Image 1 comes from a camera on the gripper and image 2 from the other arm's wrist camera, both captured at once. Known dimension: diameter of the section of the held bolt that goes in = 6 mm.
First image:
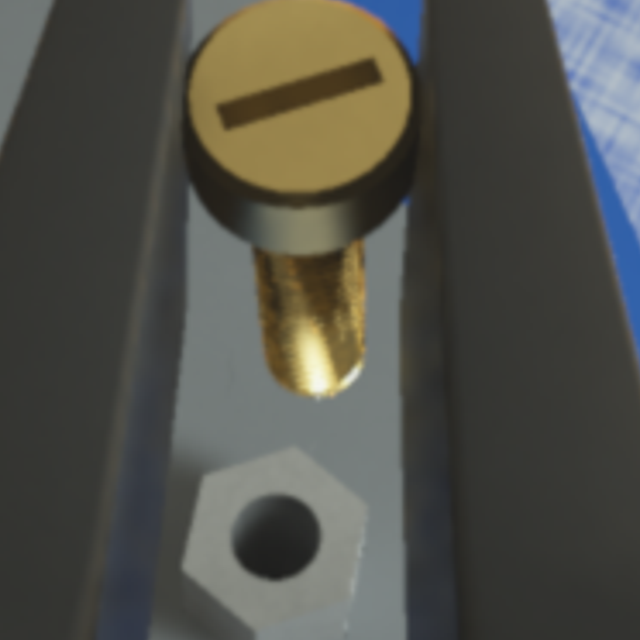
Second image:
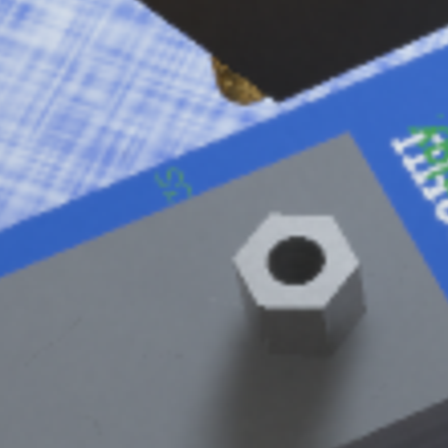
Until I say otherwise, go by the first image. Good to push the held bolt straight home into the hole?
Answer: Not yet. Swing the held bolt's top 3° to the right, pivoting on its tip. Move the held bolt 1.8 mm to the left and 1.7 mm nearer to the camera. Then push it straight in.
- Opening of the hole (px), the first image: [275, 536]
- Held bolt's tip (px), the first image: [314, 351]
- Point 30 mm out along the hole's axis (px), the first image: [282, 373]
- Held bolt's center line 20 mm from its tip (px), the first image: [306, 201]
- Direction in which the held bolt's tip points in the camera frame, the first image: [-0.08, 0.49, 0.87]
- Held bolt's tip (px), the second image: [246, 81]
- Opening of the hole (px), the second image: [295, 261]
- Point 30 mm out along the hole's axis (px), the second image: [263, 89]
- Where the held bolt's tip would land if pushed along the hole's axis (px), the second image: [278, 248]
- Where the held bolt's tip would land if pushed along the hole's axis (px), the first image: [303, 513]
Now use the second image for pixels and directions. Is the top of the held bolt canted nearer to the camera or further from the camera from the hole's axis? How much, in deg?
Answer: Hard to tell from this view: somewhere between 17° nearer and 13° further. A closer look or another angle would help.
